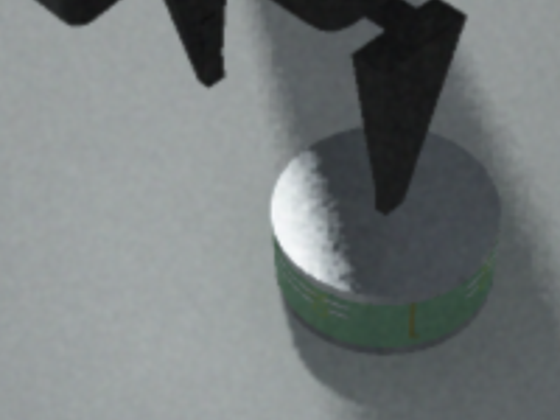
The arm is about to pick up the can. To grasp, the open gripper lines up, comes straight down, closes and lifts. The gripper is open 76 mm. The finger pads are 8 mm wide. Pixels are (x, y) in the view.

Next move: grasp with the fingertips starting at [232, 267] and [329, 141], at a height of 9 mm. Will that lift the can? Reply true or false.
false
